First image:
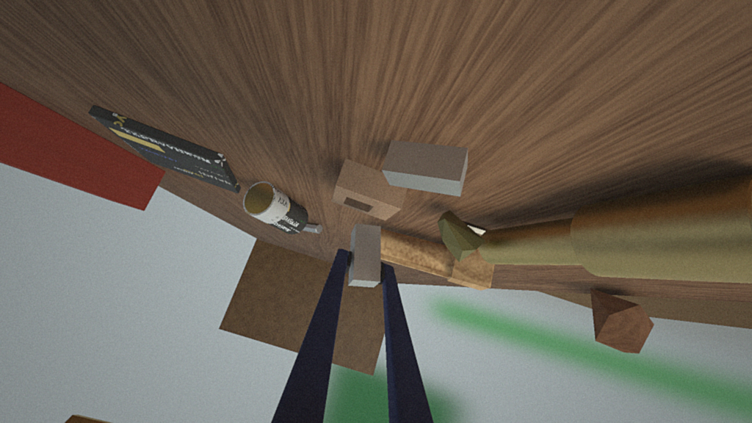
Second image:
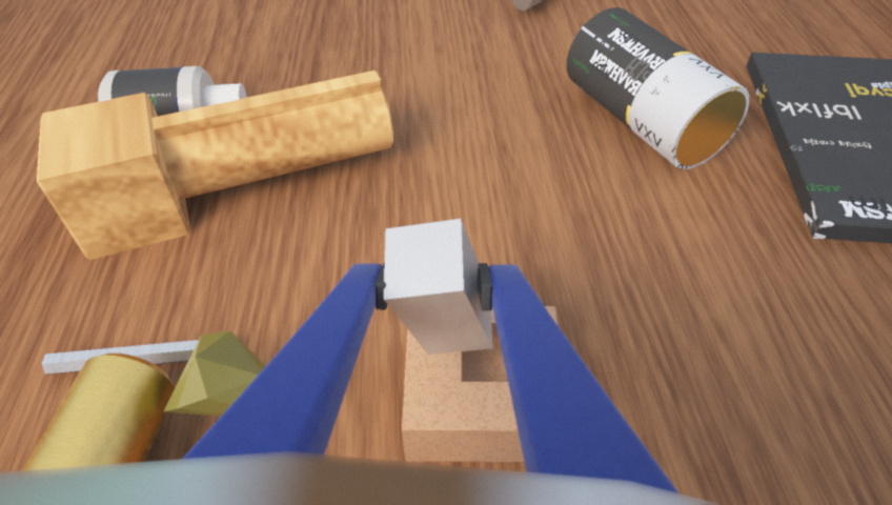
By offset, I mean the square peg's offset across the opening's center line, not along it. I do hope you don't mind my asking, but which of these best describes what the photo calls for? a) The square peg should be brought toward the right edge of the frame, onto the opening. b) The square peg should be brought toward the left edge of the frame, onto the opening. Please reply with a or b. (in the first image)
b
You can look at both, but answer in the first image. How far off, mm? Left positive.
-9.1 mm
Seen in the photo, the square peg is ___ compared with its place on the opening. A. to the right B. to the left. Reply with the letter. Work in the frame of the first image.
A
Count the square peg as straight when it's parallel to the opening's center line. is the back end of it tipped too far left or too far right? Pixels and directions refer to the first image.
right
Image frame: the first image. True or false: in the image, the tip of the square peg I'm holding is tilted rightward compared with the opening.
False
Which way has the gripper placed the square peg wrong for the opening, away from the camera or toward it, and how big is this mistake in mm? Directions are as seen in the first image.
Away from the camera, 0.8 mm.
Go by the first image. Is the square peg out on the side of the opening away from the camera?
Yes
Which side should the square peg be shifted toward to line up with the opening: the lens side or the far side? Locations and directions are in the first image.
the lens side
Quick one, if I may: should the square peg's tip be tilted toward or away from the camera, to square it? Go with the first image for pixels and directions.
Toward
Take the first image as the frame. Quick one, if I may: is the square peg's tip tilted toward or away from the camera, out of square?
Away
